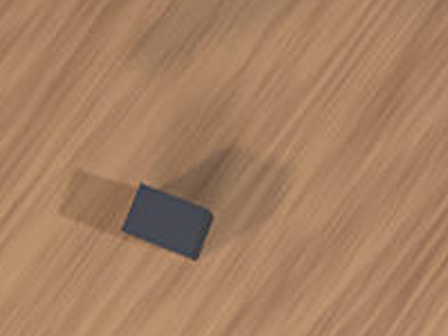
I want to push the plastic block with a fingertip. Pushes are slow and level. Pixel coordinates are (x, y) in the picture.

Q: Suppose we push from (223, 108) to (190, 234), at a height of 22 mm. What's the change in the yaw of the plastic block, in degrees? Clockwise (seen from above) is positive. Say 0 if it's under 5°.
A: 42
